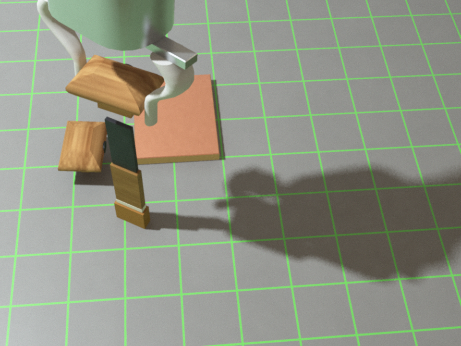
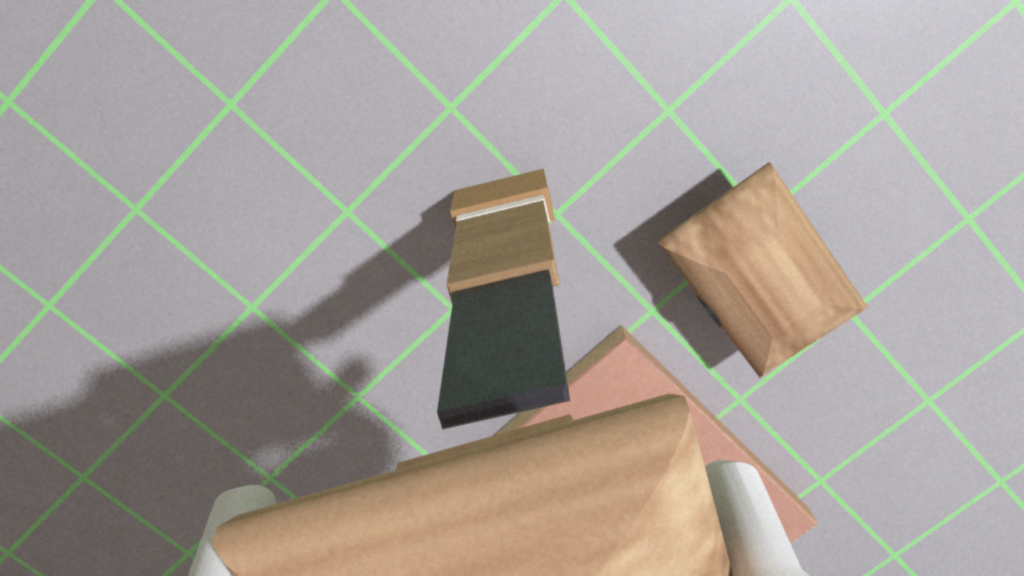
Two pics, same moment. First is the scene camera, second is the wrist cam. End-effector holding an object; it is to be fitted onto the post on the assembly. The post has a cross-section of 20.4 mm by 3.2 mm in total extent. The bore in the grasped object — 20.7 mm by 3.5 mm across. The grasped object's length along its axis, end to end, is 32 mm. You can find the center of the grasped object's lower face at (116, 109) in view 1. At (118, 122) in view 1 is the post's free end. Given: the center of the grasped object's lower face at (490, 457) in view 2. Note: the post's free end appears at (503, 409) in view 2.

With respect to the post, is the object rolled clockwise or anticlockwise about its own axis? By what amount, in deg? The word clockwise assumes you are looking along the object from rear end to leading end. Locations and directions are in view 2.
anticlockwise, 3.7°
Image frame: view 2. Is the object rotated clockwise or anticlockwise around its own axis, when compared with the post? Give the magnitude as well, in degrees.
anticlockwise, 3.7°
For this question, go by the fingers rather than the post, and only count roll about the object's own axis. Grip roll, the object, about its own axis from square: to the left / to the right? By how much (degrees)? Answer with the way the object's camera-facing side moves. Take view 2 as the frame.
left, 16.2°
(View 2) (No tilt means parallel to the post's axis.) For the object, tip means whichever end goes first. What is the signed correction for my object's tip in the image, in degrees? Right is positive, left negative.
2.5°
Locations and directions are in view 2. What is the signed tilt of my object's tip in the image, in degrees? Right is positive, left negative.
-2.5°
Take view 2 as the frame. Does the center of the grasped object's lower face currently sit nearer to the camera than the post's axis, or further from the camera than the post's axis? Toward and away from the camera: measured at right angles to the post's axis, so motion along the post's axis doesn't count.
nearer
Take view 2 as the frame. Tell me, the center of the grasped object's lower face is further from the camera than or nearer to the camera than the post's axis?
nearer
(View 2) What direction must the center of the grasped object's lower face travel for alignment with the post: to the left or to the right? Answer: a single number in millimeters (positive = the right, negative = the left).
+1.7
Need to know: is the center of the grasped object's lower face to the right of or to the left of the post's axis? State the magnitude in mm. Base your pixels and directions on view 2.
left, 1.7 mm
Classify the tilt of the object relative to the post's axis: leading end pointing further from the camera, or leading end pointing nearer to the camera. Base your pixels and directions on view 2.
nearer
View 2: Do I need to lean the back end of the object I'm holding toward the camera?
Yes.
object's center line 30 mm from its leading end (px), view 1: (115, 74)
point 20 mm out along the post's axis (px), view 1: (115, 102)
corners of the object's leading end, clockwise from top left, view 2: (395, 461), (571, 412), (585, 453), (414, 500)
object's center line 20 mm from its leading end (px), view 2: (496, 572)
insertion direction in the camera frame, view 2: [-0.02, -0.36, 0.93]
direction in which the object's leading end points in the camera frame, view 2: [-0.06, -0.49, 0.87]
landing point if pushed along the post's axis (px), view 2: (492, 402)
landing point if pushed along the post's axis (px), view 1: (119, 124)
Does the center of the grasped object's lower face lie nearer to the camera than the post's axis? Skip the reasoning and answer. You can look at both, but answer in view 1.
yes
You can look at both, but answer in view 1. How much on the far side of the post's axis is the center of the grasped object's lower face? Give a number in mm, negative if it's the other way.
-2.1
